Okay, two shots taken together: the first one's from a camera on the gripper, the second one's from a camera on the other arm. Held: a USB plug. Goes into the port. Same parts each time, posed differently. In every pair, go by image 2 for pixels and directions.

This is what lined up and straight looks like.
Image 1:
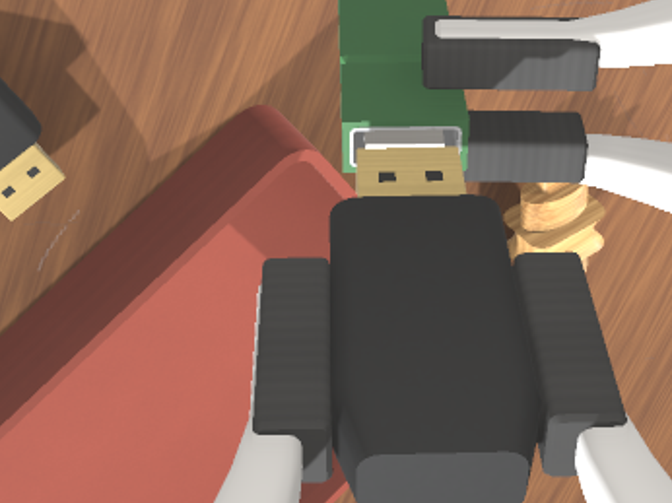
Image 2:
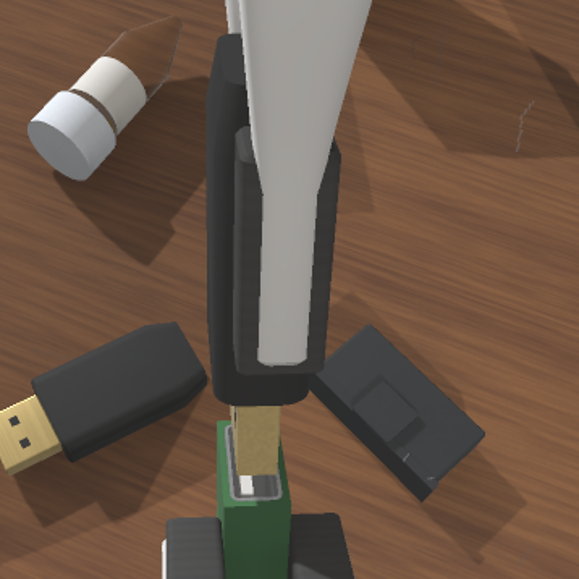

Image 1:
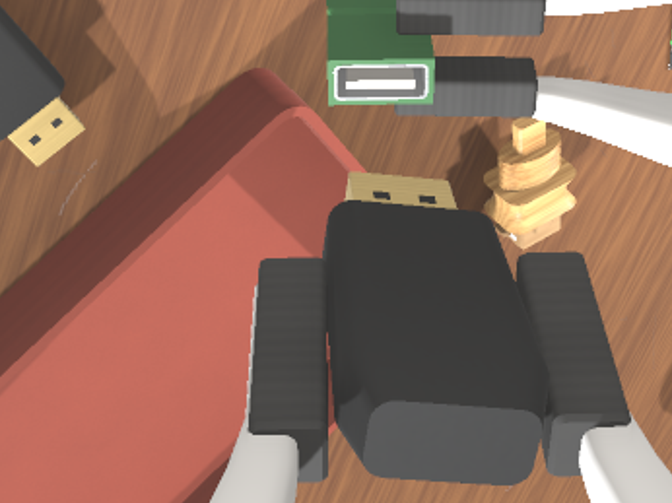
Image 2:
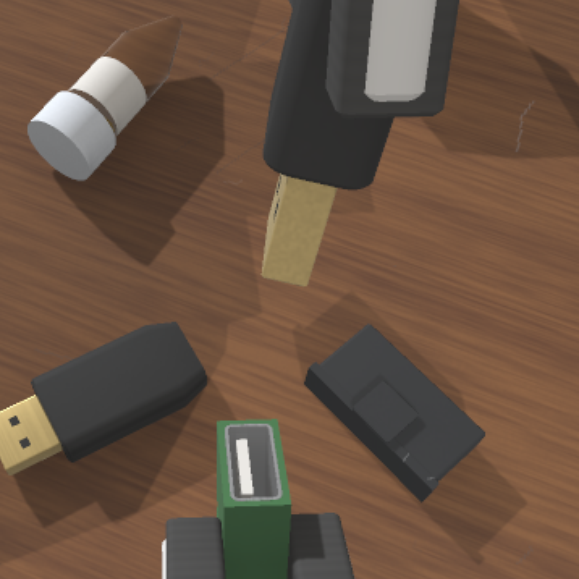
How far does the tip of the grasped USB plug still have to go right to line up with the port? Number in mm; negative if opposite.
-2.8

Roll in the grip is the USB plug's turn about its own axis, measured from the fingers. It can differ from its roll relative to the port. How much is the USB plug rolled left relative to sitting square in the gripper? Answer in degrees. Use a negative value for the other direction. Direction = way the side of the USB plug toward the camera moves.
+8

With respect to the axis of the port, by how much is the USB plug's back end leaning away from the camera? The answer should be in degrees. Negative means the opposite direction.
-1

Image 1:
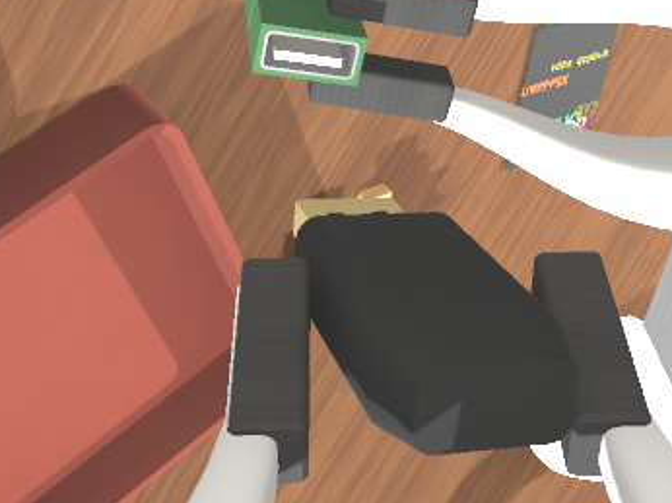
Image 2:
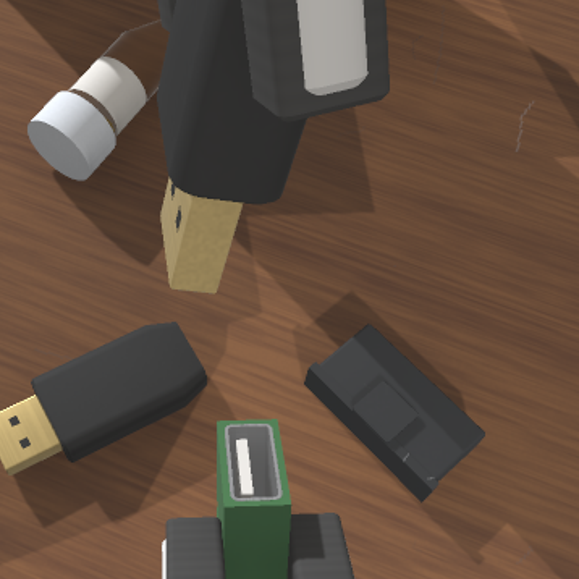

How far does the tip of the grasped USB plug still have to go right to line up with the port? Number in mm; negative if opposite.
+7.1

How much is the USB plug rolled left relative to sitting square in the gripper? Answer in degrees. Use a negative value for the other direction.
+6

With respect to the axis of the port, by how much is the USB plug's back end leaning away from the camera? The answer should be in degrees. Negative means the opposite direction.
-6

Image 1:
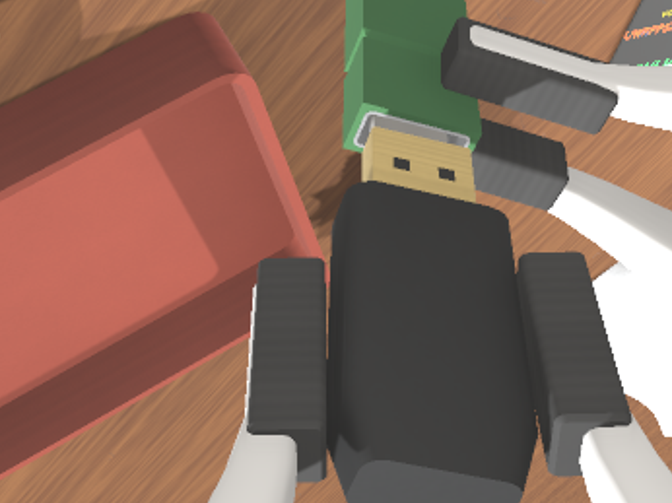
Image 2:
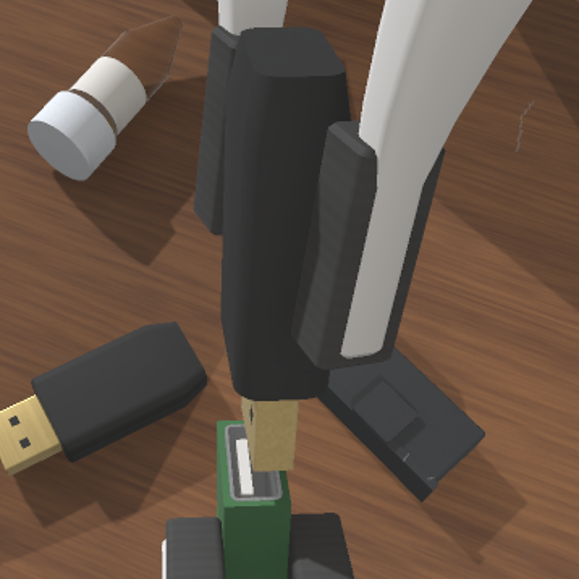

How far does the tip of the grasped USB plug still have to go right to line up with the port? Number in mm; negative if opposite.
-1.5

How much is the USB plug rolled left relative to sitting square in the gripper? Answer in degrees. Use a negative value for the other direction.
+17

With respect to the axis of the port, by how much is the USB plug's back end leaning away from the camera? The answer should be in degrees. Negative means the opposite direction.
+1
